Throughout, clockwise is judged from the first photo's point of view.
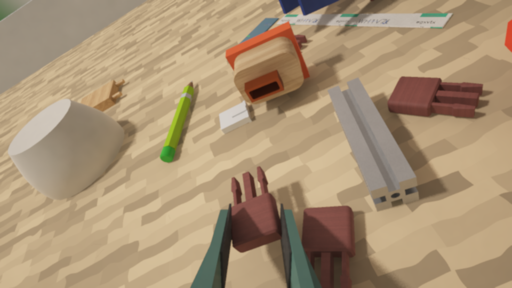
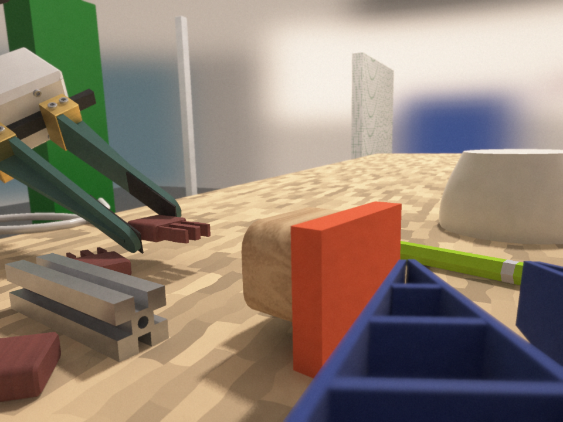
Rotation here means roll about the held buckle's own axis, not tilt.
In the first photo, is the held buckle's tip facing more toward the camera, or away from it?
away
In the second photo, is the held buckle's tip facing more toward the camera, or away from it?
toward
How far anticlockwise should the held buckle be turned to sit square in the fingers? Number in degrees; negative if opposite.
-25.6
